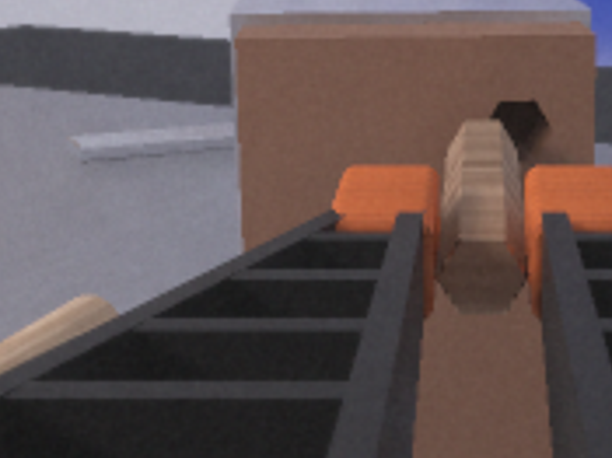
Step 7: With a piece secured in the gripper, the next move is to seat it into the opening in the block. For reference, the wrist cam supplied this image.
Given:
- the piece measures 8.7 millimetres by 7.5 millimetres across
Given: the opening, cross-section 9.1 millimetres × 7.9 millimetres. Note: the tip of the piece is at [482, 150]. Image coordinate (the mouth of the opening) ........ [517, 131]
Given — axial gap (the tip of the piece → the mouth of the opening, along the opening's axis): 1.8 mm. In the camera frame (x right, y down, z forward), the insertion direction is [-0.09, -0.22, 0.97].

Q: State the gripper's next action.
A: Tilt the piece's rear end 5 deg right and 2 deg up in the image, pivoting on its tip. Shift the piece 5 mm right and 2 mm up in the image. Then push it straight in.
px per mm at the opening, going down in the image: 7.8
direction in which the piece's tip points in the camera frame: [0.00, -0.25, 0.97]
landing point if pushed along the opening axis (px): [481, 147]
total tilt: 5 deg
